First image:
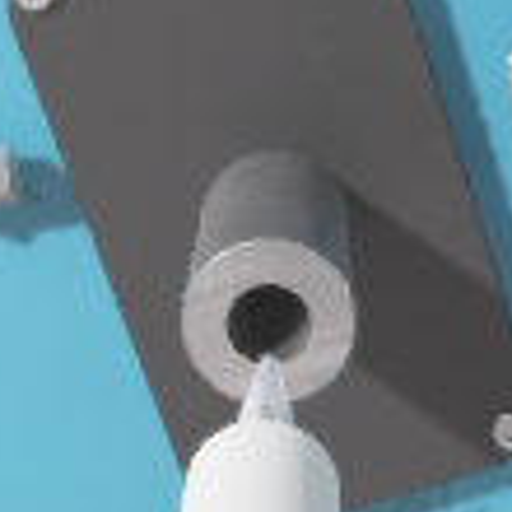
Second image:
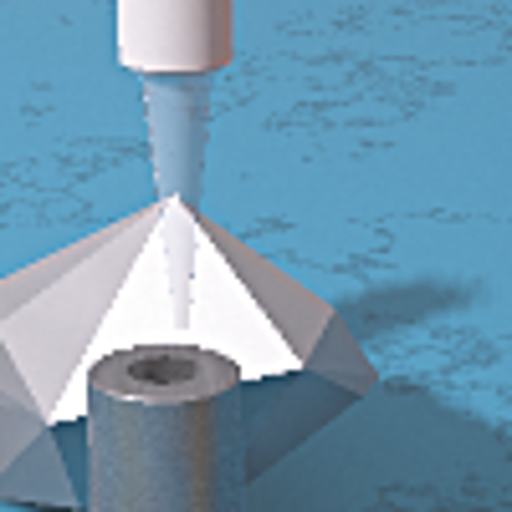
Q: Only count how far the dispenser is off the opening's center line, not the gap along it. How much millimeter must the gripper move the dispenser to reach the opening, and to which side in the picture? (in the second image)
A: 3 mm to the left

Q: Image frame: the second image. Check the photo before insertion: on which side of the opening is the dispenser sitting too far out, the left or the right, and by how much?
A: The right, 3 mm

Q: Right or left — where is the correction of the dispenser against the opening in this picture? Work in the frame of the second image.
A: Left
